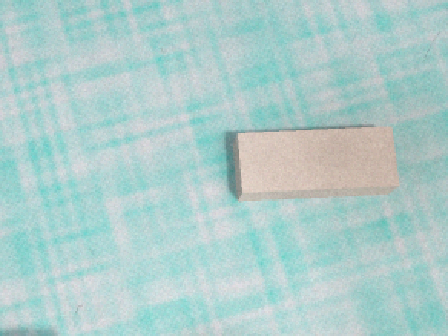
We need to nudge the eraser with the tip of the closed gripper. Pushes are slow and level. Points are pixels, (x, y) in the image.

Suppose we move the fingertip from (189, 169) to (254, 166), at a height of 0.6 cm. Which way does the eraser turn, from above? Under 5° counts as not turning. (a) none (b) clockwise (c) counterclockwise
a
